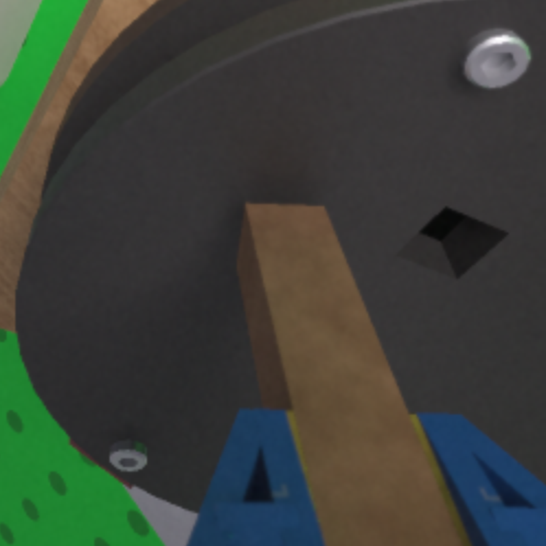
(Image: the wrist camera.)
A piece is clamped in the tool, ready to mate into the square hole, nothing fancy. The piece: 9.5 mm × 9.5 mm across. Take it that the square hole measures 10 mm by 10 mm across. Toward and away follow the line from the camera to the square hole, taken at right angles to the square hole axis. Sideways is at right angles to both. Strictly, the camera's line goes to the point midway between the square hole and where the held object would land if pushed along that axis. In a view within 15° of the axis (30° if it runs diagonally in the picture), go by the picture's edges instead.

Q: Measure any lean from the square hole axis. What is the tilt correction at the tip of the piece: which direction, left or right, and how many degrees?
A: Right, 6°
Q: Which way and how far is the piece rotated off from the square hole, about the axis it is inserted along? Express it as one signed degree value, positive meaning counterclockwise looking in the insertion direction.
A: +23°
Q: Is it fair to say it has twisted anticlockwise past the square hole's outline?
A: Yes
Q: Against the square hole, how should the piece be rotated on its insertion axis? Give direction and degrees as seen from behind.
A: Clockwise 23°
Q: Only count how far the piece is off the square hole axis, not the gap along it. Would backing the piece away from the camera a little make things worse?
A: No
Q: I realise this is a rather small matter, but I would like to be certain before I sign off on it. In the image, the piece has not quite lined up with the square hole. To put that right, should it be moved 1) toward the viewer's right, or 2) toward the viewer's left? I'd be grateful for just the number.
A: 1
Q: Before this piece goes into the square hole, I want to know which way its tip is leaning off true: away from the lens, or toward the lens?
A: Away from the lens
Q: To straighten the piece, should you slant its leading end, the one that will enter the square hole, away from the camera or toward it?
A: toward
